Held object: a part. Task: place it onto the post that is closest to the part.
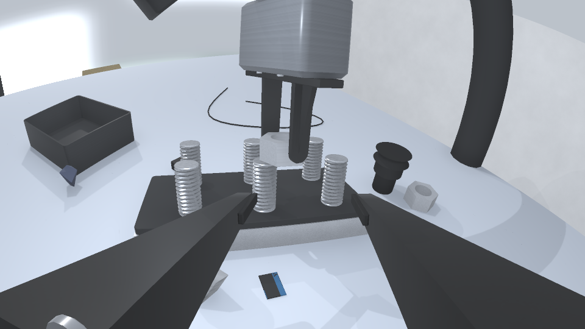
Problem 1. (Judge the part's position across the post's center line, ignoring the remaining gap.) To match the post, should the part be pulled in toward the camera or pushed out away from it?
Pushed out

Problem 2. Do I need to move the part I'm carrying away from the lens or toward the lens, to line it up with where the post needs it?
I need to move it away from the lens.

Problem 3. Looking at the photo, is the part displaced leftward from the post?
No

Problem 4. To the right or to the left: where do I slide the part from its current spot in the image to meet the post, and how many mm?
To the left, 17.1 mm

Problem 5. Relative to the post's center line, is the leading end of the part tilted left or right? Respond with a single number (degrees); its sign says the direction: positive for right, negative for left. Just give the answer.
0
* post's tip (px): (265, 160)
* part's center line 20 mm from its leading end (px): (284, 137)
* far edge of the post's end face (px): (265, 156)
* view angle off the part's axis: 71°
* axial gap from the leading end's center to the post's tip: 5.2 mm
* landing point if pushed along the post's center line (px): (283, 164)
